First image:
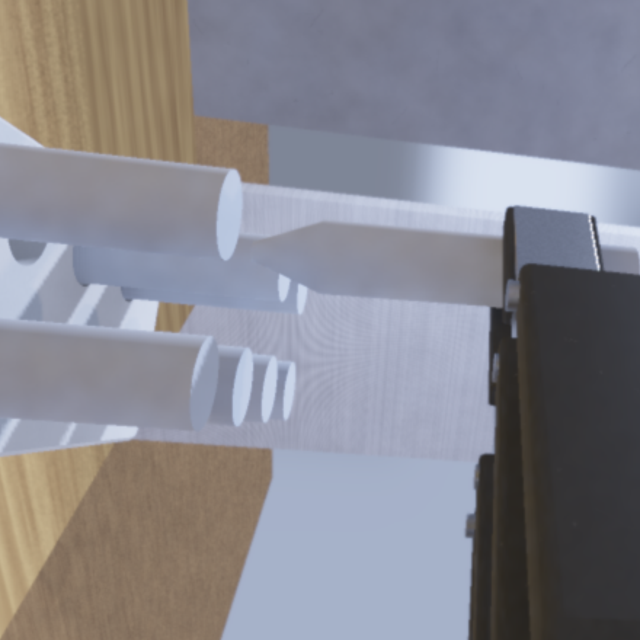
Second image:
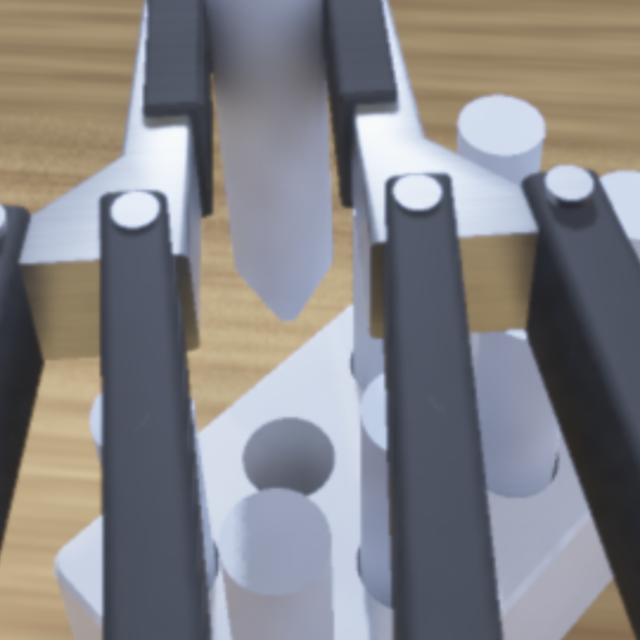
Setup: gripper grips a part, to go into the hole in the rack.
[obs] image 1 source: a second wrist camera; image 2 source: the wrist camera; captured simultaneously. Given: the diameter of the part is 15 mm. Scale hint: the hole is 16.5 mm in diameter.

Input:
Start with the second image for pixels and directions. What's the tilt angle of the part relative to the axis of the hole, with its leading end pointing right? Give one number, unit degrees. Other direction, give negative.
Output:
+0.6
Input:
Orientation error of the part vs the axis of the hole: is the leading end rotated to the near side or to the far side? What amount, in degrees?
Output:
near side, 1.1°
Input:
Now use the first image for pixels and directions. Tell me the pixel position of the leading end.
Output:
(252, 251)
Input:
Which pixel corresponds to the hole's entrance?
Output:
(30, 223)
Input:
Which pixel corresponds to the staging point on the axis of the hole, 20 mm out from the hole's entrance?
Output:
(142, 234)
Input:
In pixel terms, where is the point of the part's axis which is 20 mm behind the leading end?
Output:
(356, 259)
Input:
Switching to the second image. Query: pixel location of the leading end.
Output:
(287, 312)
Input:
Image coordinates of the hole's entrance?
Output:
(288, 457)
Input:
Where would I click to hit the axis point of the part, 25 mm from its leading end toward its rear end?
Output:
(279, 200)
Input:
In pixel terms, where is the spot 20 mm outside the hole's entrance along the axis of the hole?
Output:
(284, 390)
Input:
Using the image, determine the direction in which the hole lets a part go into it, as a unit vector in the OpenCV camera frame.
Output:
[0.04, 0.77, 0.63]
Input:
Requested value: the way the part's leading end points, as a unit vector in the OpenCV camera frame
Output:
[0.05, 0.78, 0.62]
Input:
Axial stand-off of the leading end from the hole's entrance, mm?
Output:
40.6 mm
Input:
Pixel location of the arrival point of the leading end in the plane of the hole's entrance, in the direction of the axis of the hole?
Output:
(295, 457)
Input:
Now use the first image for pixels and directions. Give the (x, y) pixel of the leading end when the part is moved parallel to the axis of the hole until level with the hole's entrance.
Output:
(31, 228)
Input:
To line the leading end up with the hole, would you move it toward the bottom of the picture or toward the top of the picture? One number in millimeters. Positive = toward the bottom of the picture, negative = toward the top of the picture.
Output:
-1.0
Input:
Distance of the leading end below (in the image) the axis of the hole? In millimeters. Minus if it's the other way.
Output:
+1.0
